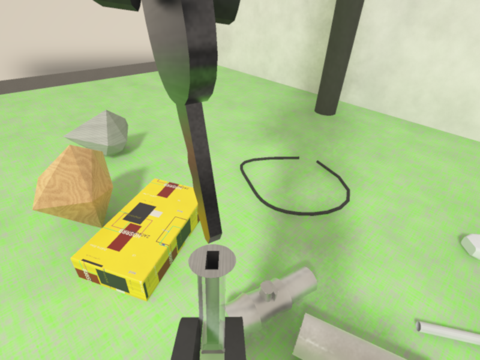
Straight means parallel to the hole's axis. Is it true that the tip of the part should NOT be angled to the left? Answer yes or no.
no

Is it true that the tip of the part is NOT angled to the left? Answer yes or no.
yes

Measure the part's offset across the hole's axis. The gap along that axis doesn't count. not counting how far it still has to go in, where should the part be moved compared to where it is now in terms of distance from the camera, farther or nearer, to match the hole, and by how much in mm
farther, 8 mm

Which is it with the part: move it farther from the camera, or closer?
Move it farther from the camera, 8 mm.

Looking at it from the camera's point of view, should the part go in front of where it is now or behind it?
behind

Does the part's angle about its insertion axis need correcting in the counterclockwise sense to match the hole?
No.

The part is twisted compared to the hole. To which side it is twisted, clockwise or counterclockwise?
Counterclockwise

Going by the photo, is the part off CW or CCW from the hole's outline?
It's off 25° CCW.
